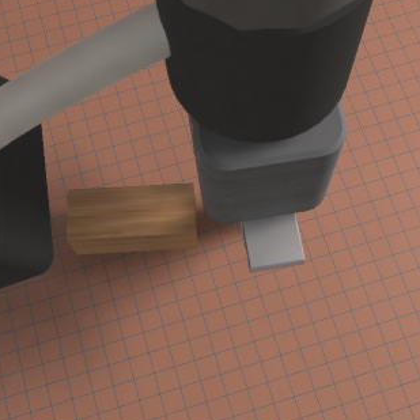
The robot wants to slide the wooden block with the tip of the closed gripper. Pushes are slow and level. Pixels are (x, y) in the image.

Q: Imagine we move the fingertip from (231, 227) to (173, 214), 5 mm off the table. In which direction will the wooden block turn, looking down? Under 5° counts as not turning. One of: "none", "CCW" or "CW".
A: CCW
